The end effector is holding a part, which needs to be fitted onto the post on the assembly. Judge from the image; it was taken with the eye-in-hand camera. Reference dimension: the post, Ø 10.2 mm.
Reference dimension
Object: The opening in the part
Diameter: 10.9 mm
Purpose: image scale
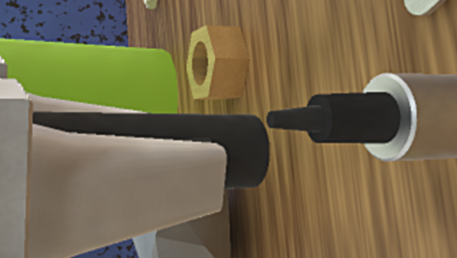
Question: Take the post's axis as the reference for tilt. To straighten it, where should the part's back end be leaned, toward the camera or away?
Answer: It should be leaned away from the camera.
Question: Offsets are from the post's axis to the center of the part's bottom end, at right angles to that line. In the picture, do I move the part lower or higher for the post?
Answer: Move it higher in the picture.
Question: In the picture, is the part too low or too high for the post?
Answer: It's too low in the picture.
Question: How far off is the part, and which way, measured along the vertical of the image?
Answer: 5.7 mm toward the bottom
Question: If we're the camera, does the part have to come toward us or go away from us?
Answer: toward us
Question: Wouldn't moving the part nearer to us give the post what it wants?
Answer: Yes
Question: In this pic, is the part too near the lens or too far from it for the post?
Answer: Too far
